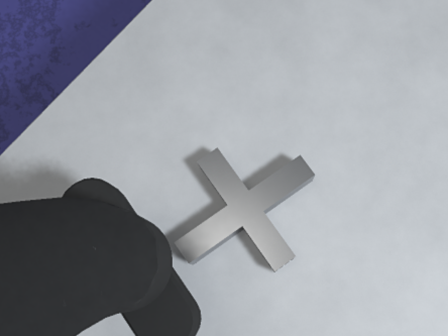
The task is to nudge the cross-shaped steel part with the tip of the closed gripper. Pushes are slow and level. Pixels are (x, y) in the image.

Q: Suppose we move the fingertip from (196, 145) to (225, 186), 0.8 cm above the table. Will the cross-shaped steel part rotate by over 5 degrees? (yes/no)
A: no

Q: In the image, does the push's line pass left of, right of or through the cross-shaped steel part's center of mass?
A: Through it

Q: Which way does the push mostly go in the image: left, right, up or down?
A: down
